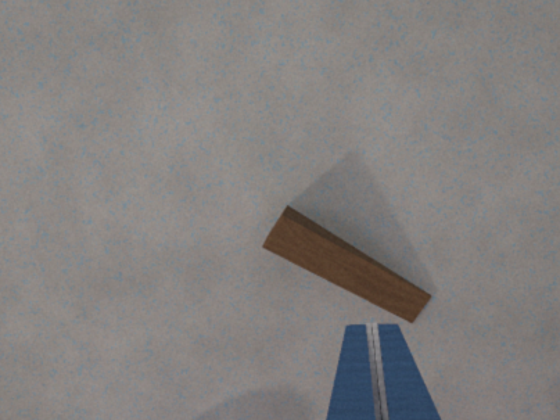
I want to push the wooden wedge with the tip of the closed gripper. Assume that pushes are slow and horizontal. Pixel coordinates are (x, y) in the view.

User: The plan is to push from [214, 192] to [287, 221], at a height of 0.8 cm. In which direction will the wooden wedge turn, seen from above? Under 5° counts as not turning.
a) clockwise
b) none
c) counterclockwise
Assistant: b
